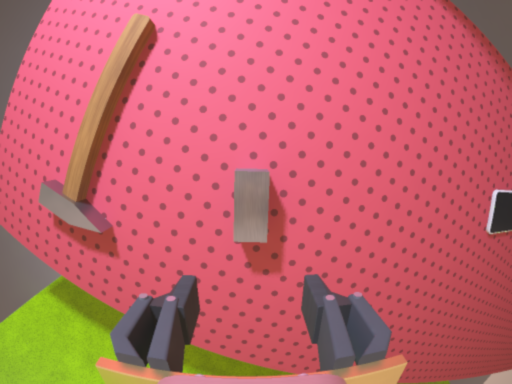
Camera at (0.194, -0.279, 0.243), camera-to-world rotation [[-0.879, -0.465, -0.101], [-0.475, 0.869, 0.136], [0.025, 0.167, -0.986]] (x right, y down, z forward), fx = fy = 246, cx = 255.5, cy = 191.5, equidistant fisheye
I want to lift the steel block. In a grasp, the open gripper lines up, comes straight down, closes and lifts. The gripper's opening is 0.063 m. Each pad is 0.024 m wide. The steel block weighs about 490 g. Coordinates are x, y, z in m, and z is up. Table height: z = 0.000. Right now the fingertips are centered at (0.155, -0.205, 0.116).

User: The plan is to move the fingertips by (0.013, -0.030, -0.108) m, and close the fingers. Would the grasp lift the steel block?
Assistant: Yes

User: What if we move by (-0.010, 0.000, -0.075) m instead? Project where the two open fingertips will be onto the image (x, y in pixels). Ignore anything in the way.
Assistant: (224, 252) and (295, 251)

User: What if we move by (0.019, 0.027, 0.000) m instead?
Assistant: (157, 309) and (253, 314)
